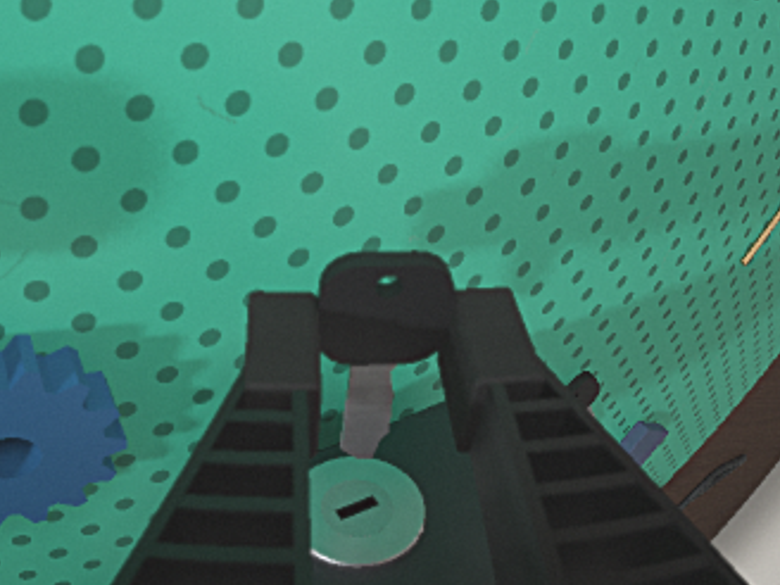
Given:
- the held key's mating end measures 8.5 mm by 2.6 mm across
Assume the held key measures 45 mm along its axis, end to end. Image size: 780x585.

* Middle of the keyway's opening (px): (357, 507)
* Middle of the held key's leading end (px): (364, 453)
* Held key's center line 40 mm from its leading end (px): (387, 286)
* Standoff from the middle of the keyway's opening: 20.5 mm
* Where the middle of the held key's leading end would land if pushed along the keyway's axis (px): (354, 513)

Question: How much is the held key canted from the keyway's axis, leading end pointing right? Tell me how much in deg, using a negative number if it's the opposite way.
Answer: 0.0

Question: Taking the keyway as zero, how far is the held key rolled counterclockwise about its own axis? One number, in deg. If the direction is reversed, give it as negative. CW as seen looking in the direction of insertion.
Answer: -25.0

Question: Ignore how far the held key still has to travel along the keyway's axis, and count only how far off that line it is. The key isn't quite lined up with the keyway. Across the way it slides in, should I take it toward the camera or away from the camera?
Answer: away

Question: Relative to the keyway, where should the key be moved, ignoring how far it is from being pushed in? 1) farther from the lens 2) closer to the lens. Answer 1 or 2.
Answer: 1

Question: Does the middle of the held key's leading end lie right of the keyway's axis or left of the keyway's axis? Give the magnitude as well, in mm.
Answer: Left, 0.4 mm
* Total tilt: 0.0°
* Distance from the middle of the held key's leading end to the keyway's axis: 1.5 mm
